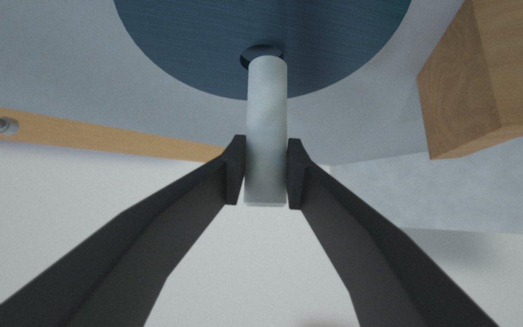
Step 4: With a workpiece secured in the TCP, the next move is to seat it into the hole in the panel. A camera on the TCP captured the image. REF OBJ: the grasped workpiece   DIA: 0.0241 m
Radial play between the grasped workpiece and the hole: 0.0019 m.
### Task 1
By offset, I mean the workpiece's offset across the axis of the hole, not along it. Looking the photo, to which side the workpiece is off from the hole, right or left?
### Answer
Right
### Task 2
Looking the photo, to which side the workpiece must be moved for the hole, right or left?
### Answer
Left
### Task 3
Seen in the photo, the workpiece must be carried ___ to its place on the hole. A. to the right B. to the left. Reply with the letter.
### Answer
B
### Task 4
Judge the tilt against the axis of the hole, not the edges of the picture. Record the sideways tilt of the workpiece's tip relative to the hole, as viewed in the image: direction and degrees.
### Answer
Right, 3°
